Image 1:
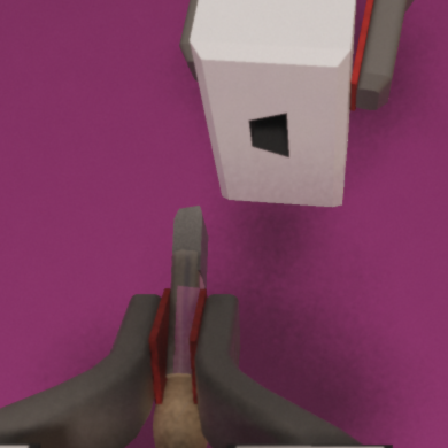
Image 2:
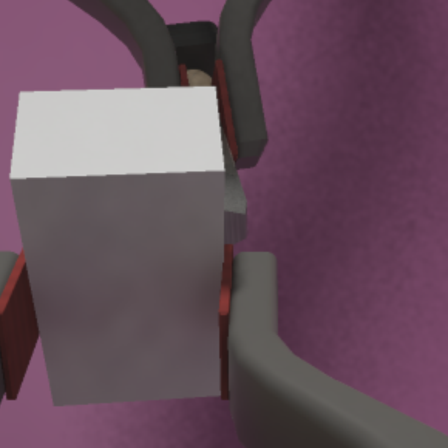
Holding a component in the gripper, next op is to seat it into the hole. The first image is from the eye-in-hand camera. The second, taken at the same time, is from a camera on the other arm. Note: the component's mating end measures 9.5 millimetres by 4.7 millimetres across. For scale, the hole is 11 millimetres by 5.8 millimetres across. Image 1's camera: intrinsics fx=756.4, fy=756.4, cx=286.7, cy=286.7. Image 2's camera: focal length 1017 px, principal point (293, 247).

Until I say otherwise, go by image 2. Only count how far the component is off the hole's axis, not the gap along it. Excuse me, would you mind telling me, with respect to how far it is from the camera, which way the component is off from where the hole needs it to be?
Too far from the camera

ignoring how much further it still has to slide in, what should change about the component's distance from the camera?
make it closer

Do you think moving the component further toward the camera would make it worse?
No

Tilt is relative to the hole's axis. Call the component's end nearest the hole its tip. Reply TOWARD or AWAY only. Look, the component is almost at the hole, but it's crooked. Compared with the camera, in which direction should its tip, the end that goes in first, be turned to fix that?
AWAY

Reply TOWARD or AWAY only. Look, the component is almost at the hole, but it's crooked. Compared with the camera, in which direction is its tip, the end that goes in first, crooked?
TOWARD

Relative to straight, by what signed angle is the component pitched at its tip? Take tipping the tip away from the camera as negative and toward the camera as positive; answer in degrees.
+8°

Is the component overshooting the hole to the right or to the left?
right

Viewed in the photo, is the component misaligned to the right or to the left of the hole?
Right

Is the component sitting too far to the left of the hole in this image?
No

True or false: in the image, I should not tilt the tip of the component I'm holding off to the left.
False

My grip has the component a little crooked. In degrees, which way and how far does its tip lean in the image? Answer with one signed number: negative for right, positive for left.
-6°
